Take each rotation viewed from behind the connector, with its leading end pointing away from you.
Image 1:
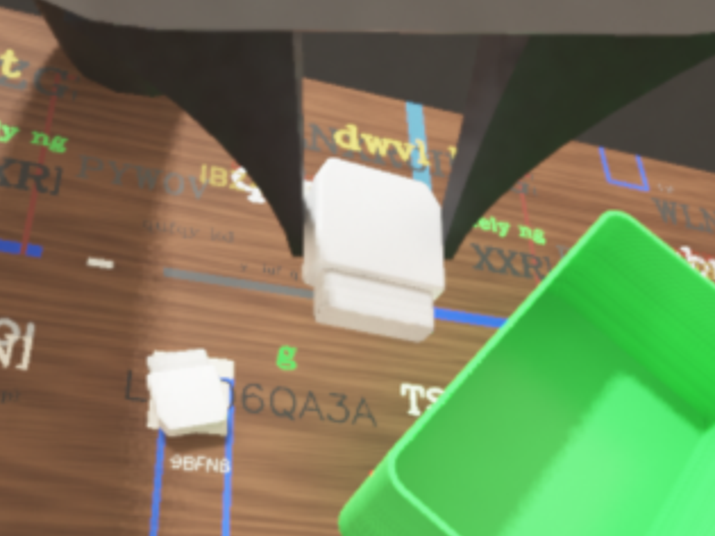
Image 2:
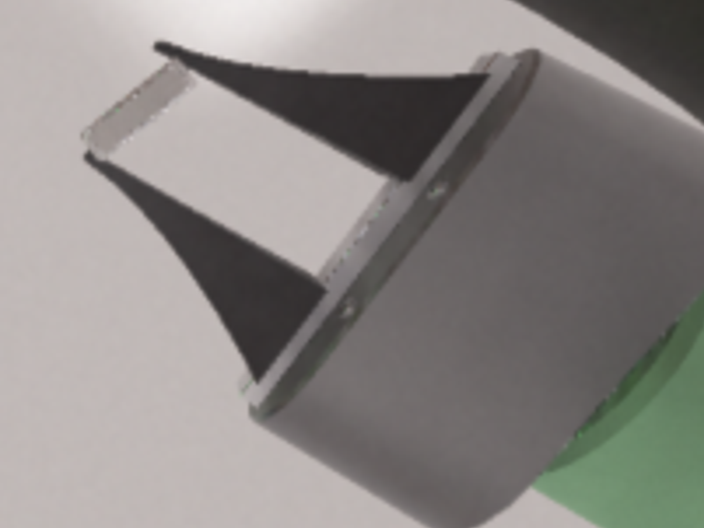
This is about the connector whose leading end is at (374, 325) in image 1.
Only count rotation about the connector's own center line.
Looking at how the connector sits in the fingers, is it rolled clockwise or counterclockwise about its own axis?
counterclockwise

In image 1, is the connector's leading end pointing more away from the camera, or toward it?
toward

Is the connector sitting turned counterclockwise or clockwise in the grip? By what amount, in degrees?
19° counterclockwise
